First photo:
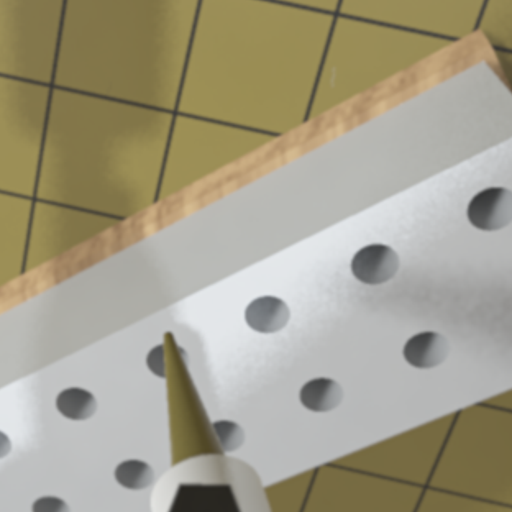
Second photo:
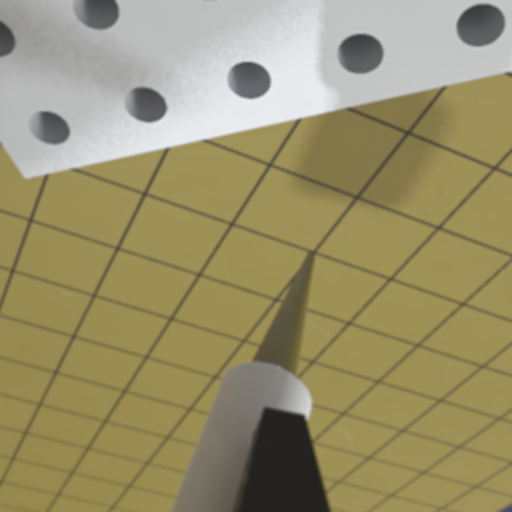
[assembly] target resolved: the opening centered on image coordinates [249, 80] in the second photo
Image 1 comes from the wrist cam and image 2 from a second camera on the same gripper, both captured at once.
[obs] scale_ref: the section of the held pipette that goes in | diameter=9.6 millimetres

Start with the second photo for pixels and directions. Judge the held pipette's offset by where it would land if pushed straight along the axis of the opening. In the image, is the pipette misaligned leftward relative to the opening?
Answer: No
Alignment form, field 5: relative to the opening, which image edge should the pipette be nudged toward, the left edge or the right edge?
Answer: Left edge
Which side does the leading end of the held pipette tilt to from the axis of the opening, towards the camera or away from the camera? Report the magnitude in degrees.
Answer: 4° away
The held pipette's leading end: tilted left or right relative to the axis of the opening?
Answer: right
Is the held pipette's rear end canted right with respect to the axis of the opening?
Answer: no
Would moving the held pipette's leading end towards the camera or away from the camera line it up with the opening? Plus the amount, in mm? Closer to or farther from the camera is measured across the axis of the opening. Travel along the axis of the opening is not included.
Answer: 20 mm towards
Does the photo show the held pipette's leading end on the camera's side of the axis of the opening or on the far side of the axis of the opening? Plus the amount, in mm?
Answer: 20 mm to the far side
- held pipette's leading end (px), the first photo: [168, 335]
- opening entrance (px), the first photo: [267, 314]
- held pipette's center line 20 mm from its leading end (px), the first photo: [186, 411]
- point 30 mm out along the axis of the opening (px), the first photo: [276, 404]
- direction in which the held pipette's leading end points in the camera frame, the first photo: [-0.10, -0.50, 0.86]
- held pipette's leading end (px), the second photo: [311, 255]
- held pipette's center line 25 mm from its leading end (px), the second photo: [283, 341]
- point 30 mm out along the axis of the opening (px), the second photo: [233, 166]
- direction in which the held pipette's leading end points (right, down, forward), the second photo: [0.24, -0.60, 0.76]
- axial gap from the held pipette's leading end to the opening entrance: 33 mm
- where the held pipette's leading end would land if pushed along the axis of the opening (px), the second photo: [317, 158]
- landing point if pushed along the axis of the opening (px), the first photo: [173, 245]
